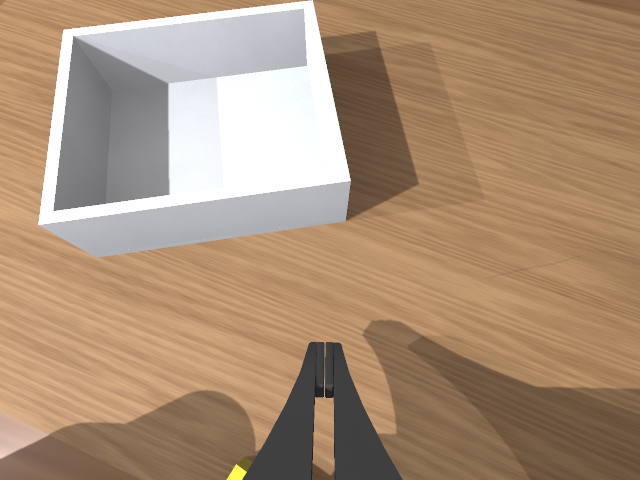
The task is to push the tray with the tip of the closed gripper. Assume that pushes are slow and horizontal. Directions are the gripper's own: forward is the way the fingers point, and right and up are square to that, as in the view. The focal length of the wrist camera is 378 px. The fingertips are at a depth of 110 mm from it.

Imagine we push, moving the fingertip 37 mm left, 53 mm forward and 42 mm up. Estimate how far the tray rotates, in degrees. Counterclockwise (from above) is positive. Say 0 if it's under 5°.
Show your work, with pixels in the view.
The push goes from [325, 347] to [223, 149].
In the view, it goes mostly up.
The center of mass is at [209, 133]. Projected to the push's height, it's at [202, 118].
The push's line passes through the center of mass.
Pushing up, through the center of mass, slides it with almost no turn.
Answer: 0
